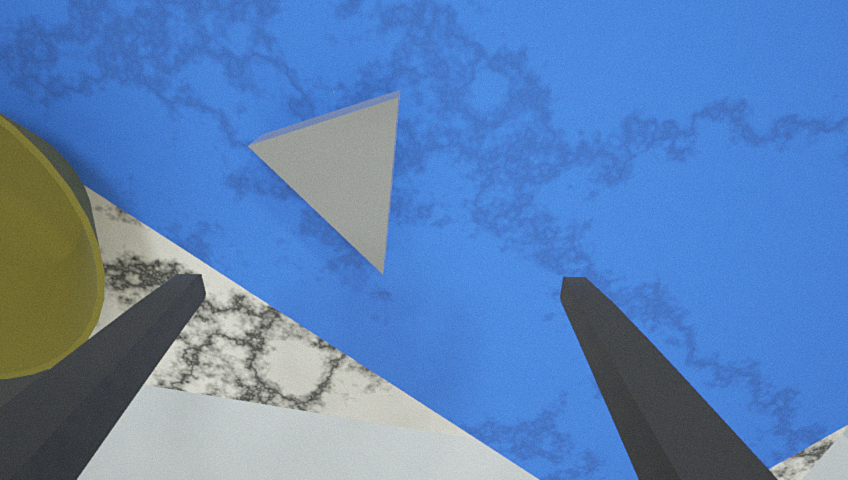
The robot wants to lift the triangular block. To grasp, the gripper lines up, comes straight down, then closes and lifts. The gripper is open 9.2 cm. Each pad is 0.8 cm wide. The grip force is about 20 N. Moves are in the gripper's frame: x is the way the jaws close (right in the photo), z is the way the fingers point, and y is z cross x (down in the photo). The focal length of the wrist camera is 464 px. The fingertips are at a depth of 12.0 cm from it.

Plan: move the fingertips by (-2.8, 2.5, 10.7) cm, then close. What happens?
The fingers miss it, and close on air.

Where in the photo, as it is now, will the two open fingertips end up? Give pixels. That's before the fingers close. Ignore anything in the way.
(250, 210) and (438, 212)

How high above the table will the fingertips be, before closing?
3.1 cm

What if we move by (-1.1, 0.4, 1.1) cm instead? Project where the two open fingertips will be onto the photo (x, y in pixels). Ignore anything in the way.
(182, 275) and (509, 278)

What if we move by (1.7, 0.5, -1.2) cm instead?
(260, 329) and (644, 332)

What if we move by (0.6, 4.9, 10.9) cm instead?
(324, 253) and (502, 254)

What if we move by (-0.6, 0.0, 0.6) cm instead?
(189, 272) and (532, 275)
